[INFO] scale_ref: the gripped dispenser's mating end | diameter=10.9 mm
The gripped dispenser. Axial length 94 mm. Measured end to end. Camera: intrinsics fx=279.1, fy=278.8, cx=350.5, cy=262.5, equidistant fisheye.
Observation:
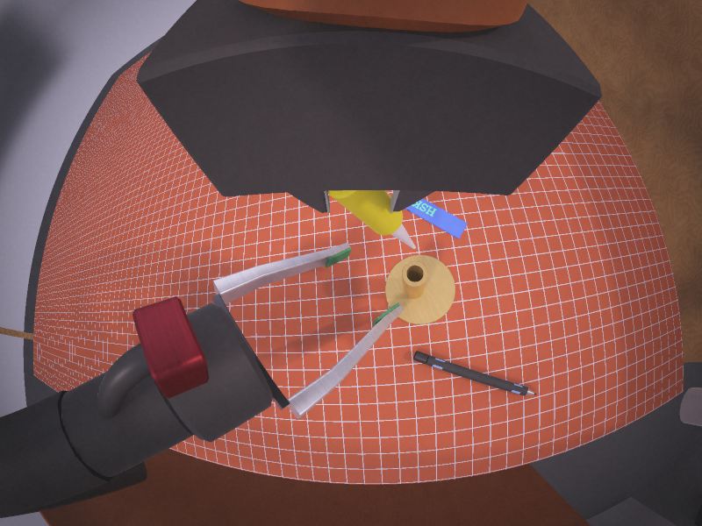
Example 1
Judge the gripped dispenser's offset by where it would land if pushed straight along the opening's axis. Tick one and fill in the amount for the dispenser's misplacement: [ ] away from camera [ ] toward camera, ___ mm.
Away from camera, 16.4 mm
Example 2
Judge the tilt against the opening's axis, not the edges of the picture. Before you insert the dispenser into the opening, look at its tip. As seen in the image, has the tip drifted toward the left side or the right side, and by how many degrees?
The right side, 17 degrees
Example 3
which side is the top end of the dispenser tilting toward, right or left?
left
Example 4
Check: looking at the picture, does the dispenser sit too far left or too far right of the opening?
Too far left
